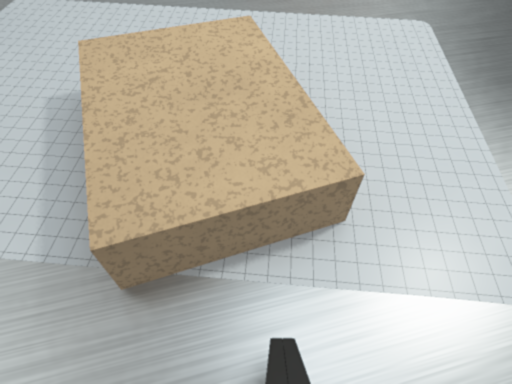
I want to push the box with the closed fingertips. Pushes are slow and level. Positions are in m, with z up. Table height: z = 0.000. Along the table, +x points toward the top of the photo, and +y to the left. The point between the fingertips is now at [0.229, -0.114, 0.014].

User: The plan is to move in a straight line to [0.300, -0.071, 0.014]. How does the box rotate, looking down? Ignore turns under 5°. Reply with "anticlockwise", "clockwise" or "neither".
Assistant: clockwise
